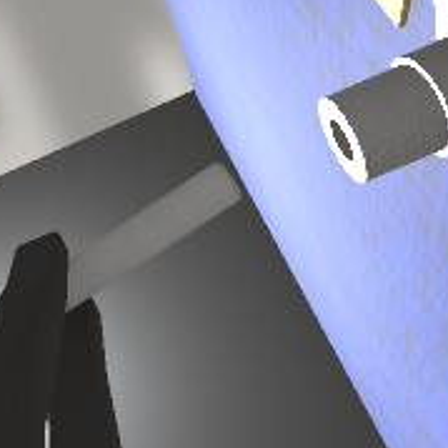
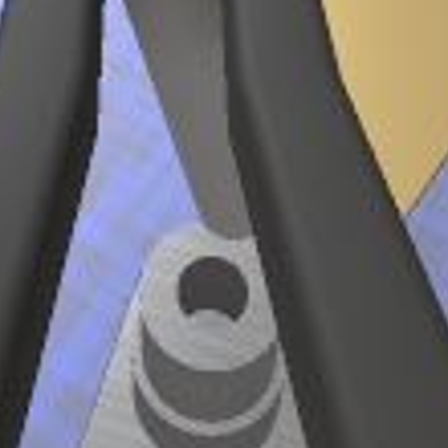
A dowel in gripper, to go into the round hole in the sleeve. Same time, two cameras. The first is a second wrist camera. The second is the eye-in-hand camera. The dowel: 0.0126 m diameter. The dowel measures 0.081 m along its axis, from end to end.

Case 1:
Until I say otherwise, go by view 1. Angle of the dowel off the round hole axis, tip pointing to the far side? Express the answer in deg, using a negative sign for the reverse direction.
-5
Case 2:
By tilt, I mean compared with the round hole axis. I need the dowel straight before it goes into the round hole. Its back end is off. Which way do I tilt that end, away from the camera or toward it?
Toward the camera.
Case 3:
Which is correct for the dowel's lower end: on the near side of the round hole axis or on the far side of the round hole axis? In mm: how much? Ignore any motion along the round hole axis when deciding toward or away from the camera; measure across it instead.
2.1 mm to the near side
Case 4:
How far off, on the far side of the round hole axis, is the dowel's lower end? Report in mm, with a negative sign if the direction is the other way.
-2.1
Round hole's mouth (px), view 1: (341, 140)
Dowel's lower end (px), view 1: (231, 178)
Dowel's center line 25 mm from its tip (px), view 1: (158, 226)
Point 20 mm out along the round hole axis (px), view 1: (274, 169)
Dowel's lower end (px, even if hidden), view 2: (237, 205)
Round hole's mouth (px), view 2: (212, 291)
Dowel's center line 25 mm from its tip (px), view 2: (211, 119)
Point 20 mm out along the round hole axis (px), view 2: (216, 237)
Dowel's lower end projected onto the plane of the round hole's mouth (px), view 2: (229, 297)
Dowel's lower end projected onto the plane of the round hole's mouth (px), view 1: (339, 132)
